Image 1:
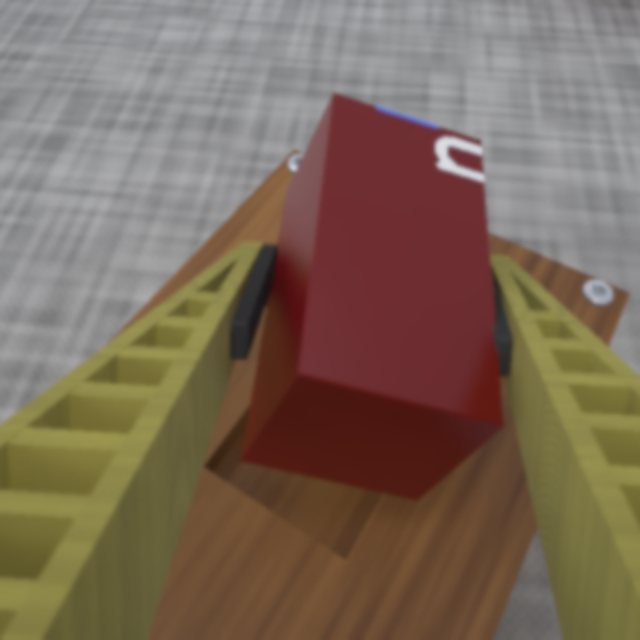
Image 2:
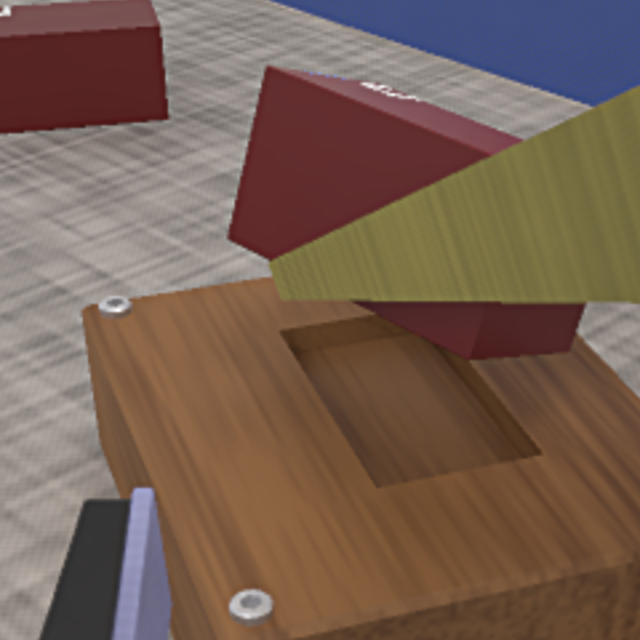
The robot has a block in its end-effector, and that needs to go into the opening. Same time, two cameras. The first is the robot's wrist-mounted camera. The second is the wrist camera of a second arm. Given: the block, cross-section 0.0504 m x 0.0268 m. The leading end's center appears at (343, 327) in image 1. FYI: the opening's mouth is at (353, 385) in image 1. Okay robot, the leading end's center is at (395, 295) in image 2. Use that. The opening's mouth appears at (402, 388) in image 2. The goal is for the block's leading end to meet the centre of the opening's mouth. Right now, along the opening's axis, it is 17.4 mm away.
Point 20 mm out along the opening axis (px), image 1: (355, 320)
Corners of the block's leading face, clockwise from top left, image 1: (285, 191), (418, 230), (417, 501), (239, 462)
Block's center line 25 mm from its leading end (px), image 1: (402, 241)
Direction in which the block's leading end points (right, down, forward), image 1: [-0.34, 0.67, 0.66]
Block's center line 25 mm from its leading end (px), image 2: (441, 133)
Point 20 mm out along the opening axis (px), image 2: (405, 276)
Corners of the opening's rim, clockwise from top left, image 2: (278, 330), (423, 306), (544, 454), (376, 488)
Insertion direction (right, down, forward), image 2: [0.00, 0.76, 0.65]
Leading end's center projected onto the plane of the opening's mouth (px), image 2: (393, 392)
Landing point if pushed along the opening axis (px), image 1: (343, 383)
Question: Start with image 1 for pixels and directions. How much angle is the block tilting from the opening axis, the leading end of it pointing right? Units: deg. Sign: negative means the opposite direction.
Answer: -20
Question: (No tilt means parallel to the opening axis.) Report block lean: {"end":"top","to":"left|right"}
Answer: {"end":"top","to":"right"}
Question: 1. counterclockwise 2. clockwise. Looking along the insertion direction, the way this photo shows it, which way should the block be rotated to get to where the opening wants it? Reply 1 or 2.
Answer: 2
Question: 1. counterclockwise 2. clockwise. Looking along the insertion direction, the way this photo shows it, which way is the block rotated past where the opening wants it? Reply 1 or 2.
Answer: 1
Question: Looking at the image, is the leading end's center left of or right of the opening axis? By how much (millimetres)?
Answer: Left, 1.9 mm
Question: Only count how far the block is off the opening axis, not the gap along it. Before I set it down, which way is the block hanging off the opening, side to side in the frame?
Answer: Left
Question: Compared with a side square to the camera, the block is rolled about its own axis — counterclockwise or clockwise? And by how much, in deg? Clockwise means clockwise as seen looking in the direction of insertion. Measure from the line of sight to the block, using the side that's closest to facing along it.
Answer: Counterclockwise, 26°
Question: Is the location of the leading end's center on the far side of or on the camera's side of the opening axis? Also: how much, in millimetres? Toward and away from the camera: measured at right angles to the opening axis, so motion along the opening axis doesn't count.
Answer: Far side, 0.4 mm
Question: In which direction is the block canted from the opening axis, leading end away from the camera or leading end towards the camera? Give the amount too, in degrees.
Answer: Away, 3°
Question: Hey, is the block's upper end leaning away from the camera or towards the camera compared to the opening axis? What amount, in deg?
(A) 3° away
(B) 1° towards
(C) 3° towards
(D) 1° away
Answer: C
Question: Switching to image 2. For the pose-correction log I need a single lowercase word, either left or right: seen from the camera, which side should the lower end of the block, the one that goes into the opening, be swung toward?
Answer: right
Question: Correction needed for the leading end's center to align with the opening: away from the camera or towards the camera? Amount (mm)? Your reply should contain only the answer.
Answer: Away, 1.3 mm
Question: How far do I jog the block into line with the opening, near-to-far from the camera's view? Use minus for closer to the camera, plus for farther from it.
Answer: +1.3 mm
